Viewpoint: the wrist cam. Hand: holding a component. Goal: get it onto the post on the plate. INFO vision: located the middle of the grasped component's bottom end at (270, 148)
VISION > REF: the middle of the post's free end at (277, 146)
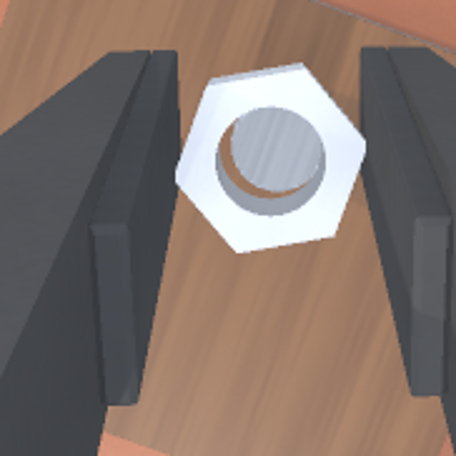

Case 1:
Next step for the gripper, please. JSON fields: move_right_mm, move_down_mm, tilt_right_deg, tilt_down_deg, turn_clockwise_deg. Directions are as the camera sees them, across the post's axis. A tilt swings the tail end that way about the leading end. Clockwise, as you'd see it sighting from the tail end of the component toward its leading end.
{"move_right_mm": 0.7, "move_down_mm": 0.1, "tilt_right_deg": -2, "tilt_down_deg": 1, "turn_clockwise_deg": 0}

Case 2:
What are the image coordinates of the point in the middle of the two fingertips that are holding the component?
(270, 109)

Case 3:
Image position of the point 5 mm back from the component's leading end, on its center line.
(270, 156)

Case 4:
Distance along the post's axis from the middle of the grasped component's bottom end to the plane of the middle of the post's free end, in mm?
Unclear when looking along the axis: probably 0 to 7 mm. A look from the side would settle it.

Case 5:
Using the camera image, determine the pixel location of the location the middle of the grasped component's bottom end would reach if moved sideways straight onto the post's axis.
(277, 149)

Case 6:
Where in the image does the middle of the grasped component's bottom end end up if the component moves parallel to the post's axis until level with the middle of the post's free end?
(271, 145)
